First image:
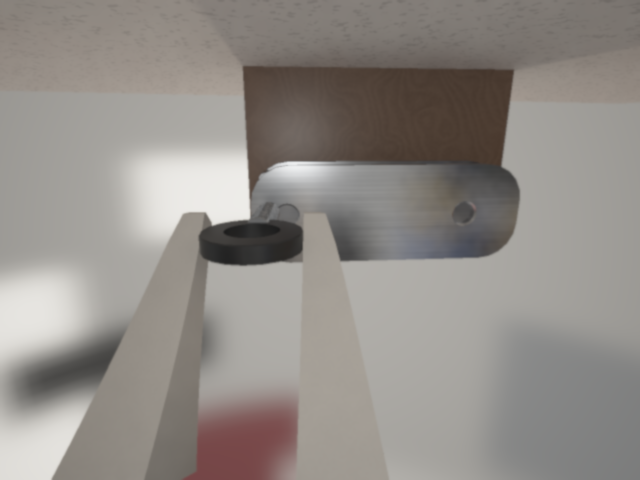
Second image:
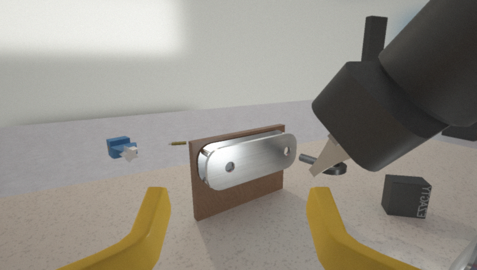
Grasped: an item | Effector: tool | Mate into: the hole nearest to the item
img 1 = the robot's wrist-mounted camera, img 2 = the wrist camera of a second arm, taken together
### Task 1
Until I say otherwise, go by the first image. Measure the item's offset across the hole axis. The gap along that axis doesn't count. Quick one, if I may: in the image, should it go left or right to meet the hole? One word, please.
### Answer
right

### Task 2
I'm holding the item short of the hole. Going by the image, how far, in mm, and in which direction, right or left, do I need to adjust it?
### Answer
6 mm, right

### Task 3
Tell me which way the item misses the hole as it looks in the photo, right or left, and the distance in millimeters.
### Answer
Left, 6 millimeters

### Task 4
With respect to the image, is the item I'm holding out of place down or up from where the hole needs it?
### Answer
up

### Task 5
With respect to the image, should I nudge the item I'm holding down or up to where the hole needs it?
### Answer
down

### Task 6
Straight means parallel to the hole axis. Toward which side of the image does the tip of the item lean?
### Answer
Right

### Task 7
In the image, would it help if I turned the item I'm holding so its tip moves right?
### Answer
No

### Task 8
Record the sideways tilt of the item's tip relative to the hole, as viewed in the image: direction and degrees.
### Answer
Right, 4.5°
